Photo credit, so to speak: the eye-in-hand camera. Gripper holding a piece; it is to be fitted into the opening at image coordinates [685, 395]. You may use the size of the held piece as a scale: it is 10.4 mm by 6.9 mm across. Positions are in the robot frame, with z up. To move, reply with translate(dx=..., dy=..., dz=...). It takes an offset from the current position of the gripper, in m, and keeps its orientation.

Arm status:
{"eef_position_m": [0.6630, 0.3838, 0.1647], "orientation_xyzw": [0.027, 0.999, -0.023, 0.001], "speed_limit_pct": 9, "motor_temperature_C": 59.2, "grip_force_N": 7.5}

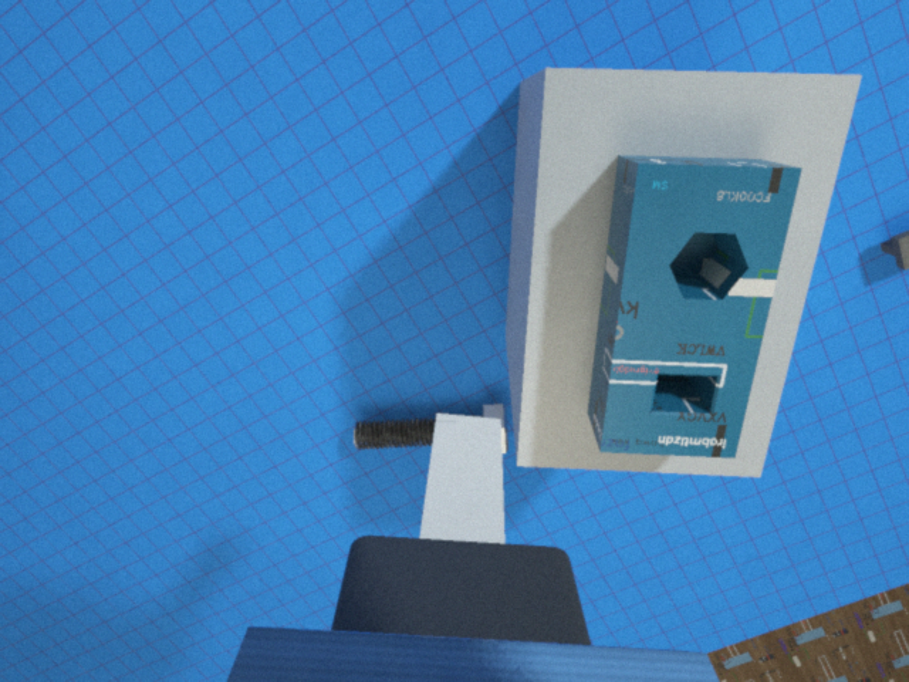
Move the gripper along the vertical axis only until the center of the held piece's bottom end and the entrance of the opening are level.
translate(dx=0.0000, dy=0.0000, dz=-0.0238)
